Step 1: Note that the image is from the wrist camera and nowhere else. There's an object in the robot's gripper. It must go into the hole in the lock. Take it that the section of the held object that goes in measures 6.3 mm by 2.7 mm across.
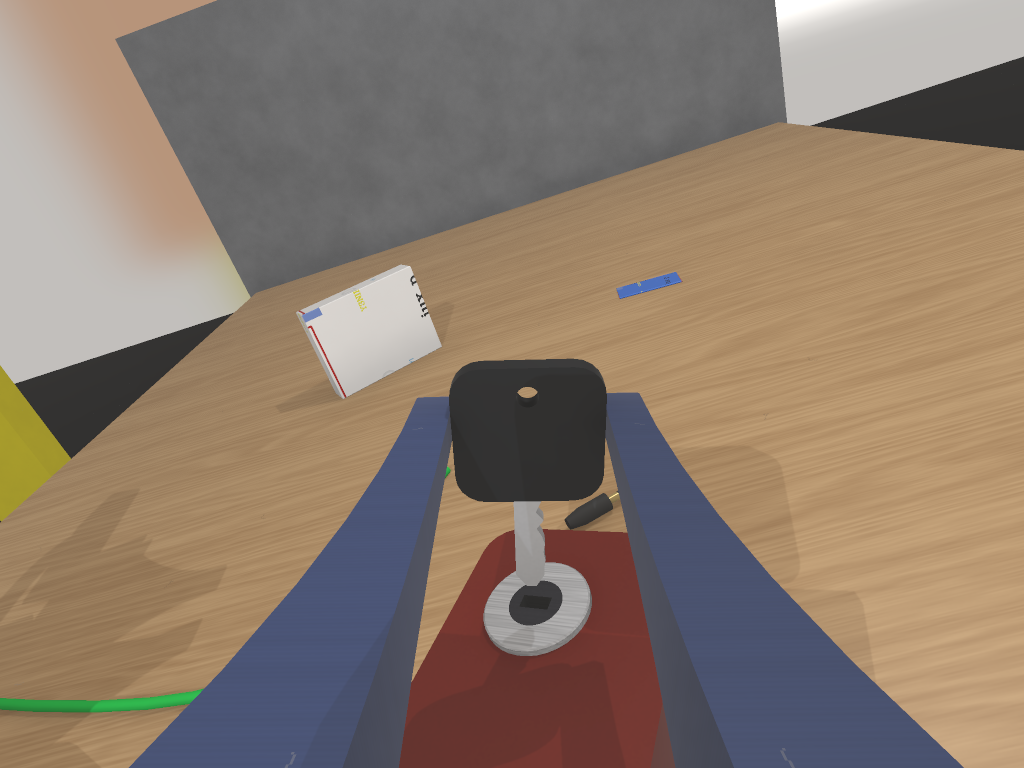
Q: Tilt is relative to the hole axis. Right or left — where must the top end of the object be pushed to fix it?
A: It must be pushed to the left.

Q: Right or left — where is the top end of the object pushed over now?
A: It is pushed over to the right.

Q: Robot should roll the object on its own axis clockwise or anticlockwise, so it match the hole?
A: clockwise

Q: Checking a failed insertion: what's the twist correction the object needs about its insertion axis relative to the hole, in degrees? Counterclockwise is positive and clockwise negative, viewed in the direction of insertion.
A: -22°

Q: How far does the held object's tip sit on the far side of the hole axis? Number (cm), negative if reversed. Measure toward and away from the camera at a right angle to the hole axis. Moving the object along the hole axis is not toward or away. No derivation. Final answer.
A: -0.38

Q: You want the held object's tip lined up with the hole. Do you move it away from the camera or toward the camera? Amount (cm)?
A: 0.38 cm away
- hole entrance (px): (535, 602)
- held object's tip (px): (531, 581)
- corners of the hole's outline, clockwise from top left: (524, 595), (552, 597), (547, 609), (519, 606)
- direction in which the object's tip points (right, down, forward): [0.03, 0.90, 0.43]
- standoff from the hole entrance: 0.94 cm
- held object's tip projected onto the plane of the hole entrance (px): (544, 612)
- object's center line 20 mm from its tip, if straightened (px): (502, 507)
